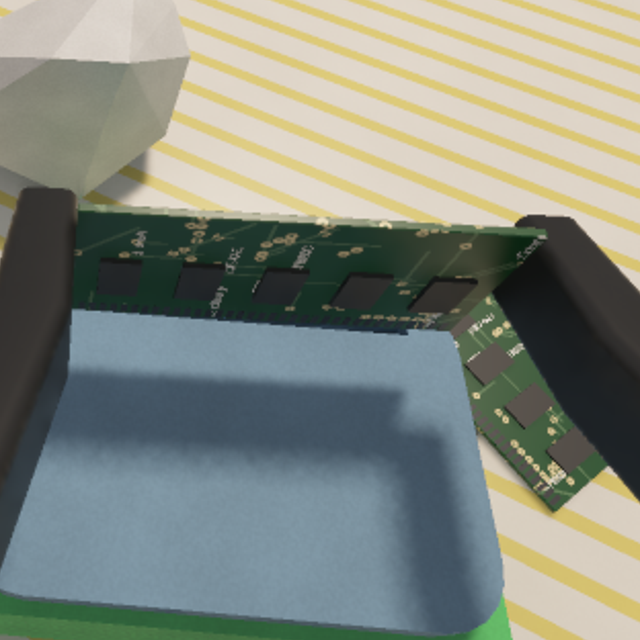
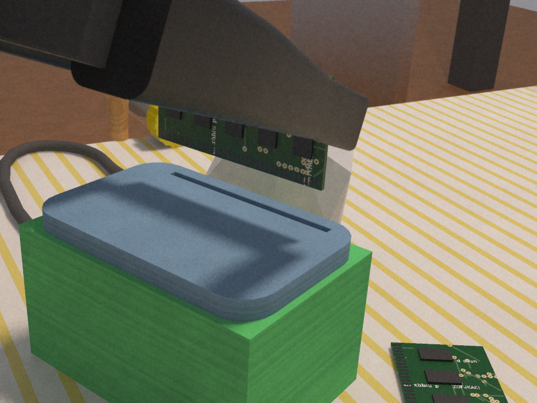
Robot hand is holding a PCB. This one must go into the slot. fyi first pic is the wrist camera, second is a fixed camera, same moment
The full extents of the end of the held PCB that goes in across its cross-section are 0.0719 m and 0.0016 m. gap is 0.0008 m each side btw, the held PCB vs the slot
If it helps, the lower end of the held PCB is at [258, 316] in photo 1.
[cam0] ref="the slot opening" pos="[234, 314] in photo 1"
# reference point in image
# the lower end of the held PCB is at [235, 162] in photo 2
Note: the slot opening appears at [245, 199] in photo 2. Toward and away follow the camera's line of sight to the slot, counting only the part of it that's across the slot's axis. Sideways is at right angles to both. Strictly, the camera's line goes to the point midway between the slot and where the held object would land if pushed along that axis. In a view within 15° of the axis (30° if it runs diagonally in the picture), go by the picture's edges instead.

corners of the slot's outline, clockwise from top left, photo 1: [65, 294], [405, 321], [408, 335], [64, 308]
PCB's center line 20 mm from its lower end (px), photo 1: [283, 270]
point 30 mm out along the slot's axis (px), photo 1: [265, 249]
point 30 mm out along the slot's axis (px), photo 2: [248, 121]
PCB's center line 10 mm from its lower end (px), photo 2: [236, 135]
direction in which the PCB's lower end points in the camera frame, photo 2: [-0.05, 0.91, 0.42]
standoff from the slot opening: 17.3 mm
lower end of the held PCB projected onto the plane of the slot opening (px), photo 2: [233, 206]
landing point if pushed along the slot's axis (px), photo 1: [241, 349]
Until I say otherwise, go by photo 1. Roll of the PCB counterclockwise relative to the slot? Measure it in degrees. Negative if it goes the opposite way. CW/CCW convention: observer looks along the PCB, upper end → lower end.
1.2
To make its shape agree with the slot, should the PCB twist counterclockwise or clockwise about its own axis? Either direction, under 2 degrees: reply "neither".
neither
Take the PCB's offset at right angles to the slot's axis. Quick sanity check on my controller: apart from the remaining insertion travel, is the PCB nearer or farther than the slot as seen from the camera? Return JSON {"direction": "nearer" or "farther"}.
{"direction": "nearer"}
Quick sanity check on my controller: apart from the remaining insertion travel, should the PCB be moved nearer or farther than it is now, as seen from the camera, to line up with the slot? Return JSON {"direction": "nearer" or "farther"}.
{"direction": "farther"}
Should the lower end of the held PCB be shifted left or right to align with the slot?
left
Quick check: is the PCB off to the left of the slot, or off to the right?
It's off to the right.
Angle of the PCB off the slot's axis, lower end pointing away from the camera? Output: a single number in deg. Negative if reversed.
0.0
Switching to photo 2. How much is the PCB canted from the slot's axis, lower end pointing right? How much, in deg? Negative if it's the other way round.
0.0
